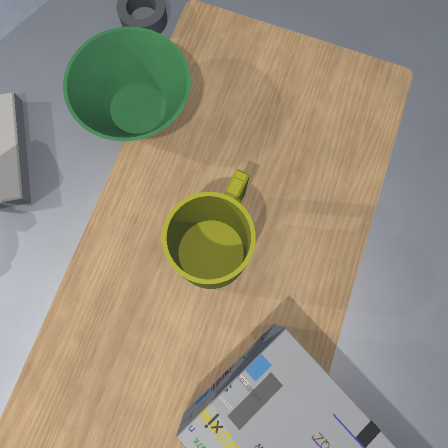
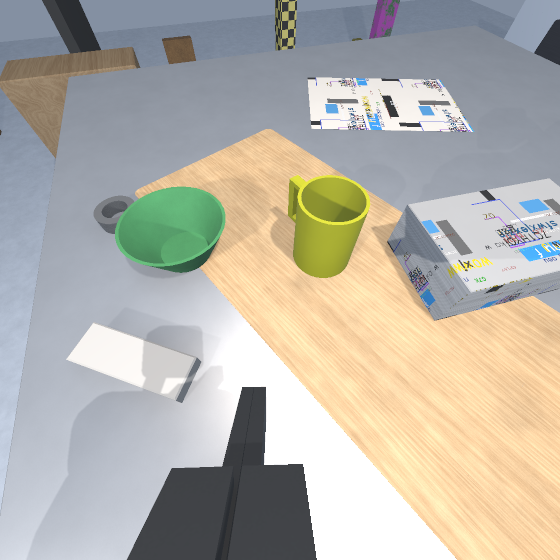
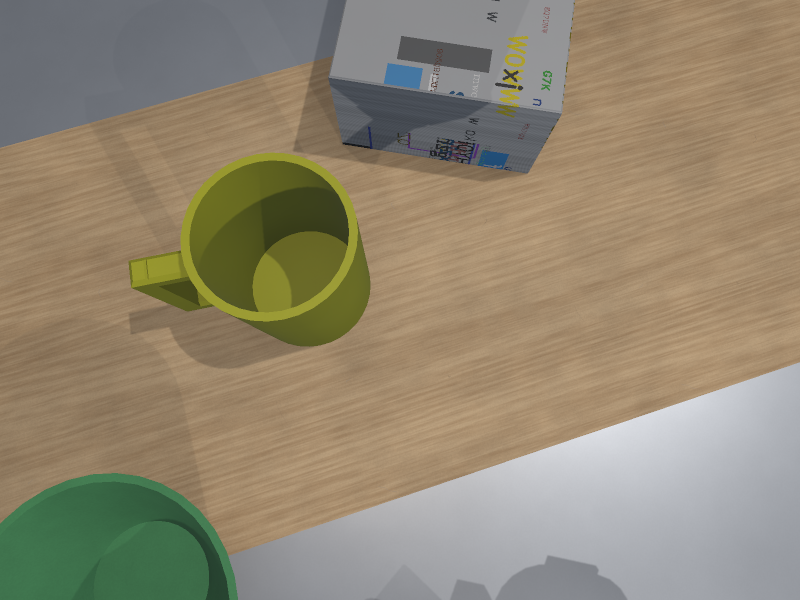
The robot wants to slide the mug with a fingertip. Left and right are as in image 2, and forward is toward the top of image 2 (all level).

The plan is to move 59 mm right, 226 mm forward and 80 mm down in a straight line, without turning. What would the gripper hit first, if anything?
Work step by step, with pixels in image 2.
Path of the gripper's tip: (254, 399) to (319, 197)
Height above the table: 135 mm to 55 mm
After 166 mm, a finger hits the mug at (315, 222).
Answer: The mug
